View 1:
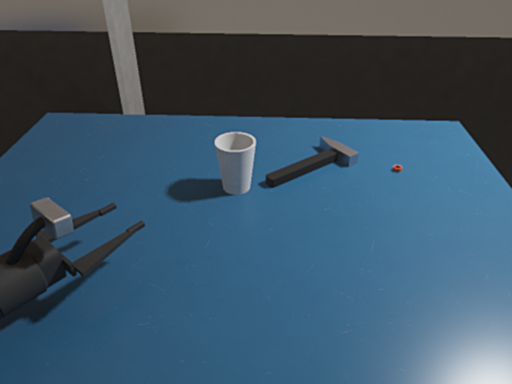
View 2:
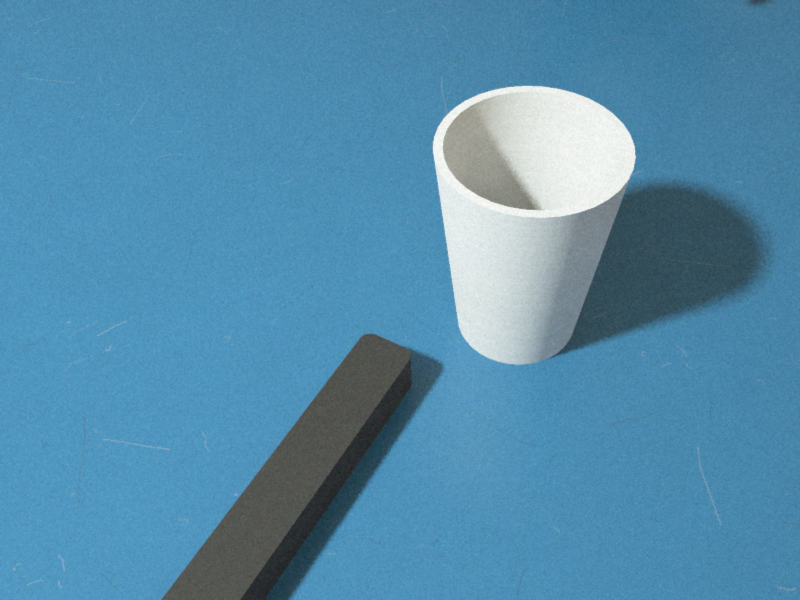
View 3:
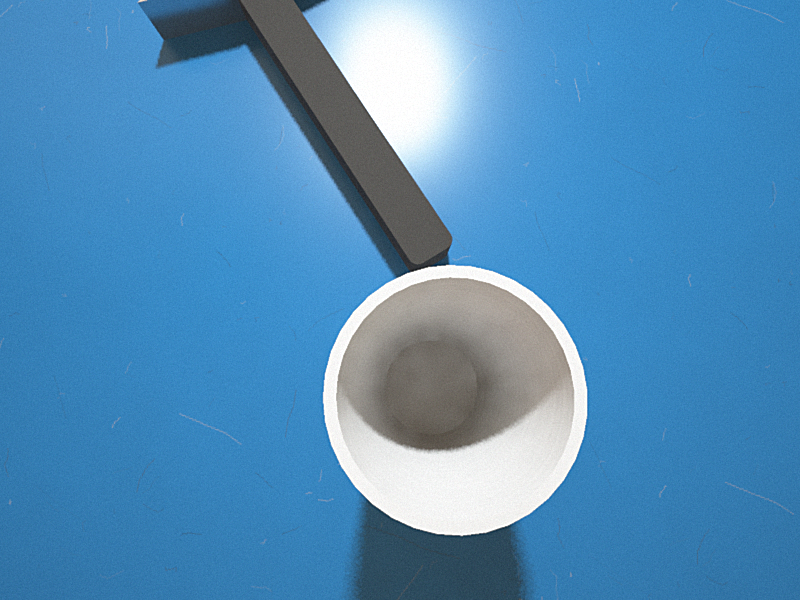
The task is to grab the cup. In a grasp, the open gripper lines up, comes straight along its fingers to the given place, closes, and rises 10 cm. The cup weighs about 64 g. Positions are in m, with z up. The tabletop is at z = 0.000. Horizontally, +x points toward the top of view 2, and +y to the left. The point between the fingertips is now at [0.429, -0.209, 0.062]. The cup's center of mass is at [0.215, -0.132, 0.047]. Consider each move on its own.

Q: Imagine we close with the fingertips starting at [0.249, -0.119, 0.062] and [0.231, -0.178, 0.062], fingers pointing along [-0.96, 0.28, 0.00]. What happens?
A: It slips out as the fingers close.

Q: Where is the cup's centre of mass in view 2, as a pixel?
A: [523, 244]

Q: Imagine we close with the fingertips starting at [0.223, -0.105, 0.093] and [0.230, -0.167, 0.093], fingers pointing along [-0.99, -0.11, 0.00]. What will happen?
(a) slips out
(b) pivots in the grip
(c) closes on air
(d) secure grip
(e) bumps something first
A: e

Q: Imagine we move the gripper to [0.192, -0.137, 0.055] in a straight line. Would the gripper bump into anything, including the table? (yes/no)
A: yes

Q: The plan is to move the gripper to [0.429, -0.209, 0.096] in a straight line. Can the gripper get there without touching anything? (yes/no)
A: yes
